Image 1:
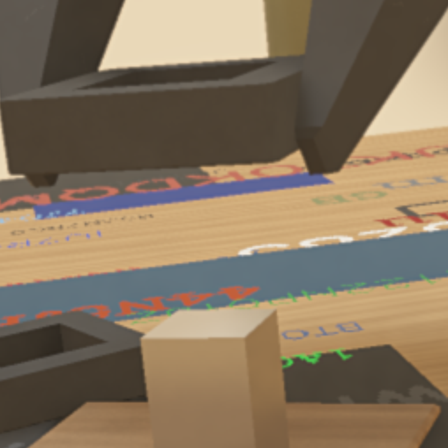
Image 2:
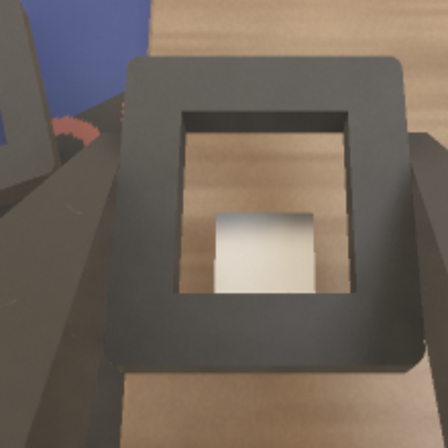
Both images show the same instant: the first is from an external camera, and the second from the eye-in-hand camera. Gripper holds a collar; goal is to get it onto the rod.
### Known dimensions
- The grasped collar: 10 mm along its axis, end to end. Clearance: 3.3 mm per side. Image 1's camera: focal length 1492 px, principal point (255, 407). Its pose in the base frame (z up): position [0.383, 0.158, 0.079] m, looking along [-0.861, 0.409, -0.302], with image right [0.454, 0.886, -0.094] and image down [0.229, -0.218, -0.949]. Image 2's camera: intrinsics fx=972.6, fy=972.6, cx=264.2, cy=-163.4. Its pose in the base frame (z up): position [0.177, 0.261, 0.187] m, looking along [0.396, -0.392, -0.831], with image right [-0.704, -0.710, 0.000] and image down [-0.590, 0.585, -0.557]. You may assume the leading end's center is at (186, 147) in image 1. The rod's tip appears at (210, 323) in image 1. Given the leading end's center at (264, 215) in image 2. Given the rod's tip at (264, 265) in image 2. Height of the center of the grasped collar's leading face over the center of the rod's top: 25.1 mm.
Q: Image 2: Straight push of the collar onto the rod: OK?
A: Yes. It's lined up and straight, so guide it straight on.
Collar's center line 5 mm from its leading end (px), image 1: (182, 109)
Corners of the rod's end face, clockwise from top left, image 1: (140, 338), (178, 310), (276, 308), (244, 337)
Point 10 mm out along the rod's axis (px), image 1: (202, 253)
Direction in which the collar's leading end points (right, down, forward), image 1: [0.09, 0.95, 0.30]
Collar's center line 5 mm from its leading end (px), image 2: (264, 206)
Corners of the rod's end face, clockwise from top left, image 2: (216, 213), (313, 213), (315, 320), (213, 320)
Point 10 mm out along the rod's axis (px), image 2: (264, 251)
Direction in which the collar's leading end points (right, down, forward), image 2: [0.00, 0.56, 0.83]
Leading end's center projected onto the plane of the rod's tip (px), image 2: (264, 253)
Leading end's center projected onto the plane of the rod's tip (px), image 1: (206, 326)
